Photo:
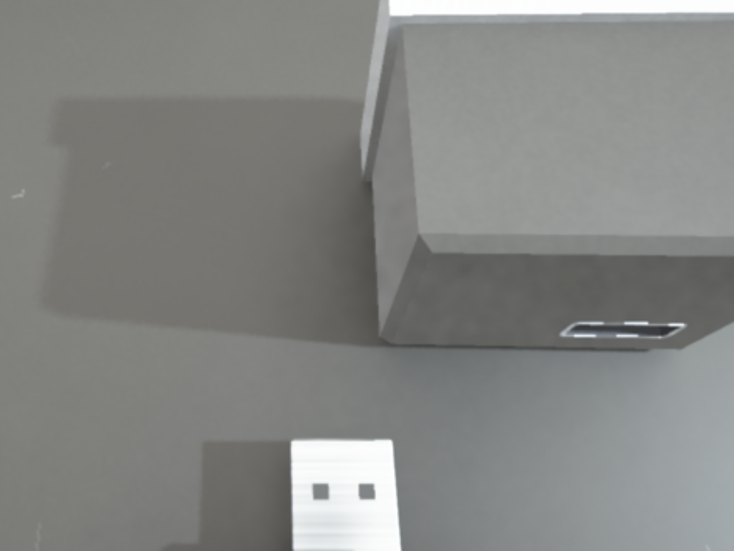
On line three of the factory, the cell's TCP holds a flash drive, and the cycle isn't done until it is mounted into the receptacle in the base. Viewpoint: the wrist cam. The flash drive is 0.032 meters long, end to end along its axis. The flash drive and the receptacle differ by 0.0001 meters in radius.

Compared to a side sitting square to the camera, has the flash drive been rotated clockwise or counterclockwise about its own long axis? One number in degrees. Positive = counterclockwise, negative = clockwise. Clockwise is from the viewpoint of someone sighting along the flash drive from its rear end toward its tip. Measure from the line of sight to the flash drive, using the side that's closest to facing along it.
-4
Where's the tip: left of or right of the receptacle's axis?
left
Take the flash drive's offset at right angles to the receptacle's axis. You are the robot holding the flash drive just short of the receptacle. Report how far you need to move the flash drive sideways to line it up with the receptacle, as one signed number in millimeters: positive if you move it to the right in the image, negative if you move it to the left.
+34.2 mm
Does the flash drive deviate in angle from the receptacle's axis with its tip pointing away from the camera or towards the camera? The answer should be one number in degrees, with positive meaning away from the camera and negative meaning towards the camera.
-1
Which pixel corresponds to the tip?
(340, 441)
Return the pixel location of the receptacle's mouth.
(621, 330)
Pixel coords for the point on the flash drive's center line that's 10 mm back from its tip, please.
(344, 533)
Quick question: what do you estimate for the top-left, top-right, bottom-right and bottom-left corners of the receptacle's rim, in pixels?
(562, 334), (576, 323), (682, 325), (663, 336)
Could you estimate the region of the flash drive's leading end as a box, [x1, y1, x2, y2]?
[290, 438, 392, 443]
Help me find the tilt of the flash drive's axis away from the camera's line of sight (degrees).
83°
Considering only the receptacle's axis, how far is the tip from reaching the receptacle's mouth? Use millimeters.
13.3 mm
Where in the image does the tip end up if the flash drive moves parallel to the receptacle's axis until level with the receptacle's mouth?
(338, 334)
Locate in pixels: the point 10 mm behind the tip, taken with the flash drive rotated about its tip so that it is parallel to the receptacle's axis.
(341, 533)
